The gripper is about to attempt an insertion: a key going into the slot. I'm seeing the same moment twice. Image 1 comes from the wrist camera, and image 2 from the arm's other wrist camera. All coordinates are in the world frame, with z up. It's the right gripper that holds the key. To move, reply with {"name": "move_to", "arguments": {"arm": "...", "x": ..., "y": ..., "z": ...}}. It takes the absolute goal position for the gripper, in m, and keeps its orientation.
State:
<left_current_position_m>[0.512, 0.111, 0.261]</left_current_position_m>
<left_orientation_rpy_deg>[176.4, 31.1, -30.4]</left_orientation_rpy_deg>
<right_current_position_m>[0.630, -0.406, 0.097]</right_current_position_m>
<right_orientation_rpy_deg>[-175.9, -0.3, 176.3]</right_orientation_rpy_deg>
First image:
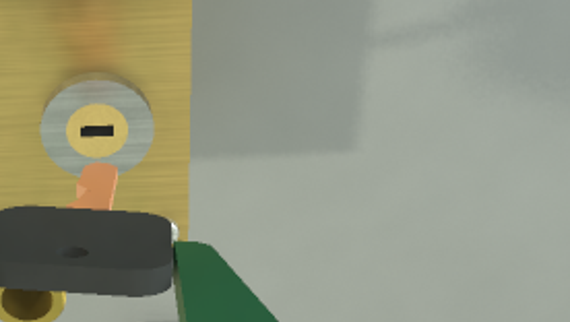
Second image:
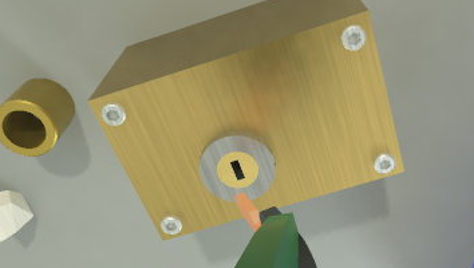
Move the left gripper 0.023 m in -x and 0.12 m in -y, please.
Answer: {"name": "move_to", "arguments": {"arm": "left", "x": 0.489, "y": -0.009, "z": 0.261}}

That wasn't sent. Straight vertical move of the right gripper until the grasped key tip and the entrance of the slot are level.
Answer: {"name": "move_to", "arguments": {"arm": "right", "x": 0.630, "y": -0.406, "z": 0.081}}
